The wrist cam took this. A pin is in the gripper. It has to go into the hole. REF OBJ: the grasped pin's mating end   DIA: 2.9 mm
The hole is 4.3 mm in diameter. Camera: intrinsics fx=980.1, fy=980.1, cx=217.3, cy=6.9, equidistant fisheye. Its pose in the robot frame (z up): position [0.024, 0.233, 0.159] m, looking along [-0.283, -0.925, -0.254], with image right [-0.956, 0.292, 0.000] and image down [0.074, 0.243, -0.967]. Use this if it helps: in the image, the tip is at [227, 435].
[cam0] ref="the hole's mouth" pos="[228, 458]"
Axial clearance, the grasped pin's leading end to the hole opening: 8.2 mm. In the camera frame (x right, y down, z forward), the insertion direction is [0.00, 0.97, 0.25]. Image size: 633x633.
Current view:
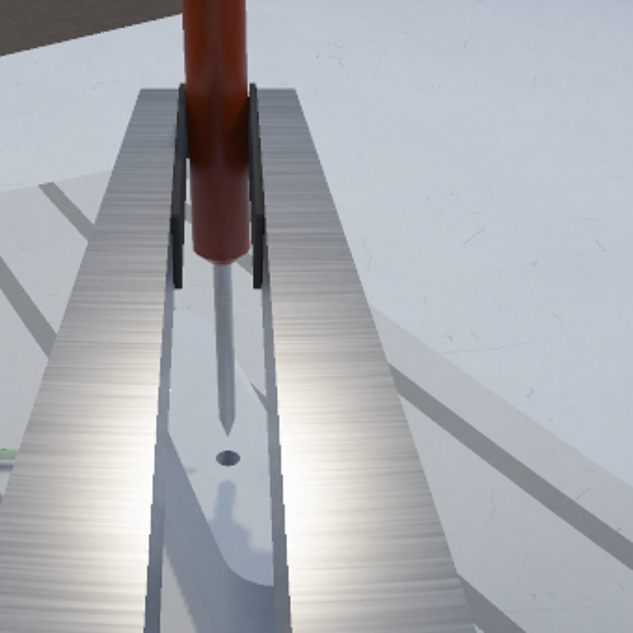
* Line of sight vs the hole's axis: 48.9°
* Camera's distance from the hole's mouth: 17.9 cm
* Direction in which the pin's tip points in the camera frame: [0.03, 0.96, 0.27]
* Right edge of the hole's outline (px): [240, 458]
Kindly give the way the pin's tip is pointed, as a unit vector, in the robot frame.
[-0.03, -0.01, -1.00]
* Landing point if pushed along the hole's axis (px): [227, 470]
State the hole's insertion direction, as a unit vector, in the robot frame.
[0.00, 0.00, -1.00]
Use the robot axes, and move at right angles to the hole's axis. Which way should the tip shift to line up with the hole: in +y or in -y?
-y
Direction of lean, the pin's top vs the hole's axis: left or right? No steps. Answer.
Left
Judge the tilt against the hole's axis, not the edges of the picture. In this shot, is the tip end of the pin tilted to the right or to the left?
It's tilted to the right.
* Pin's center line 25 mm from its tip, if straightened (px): [228, 314]
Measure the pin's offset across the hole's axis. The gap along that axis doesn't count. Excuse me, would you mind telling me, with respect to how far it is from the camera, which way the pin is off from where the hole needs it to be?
Too near the camera
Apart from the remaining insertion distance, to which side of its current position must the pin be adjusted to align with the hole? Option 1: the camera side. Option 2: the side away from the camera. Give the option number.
2
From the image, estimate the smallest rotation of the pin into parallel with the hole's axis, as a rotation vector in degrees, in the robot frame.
[0, -2, 0]
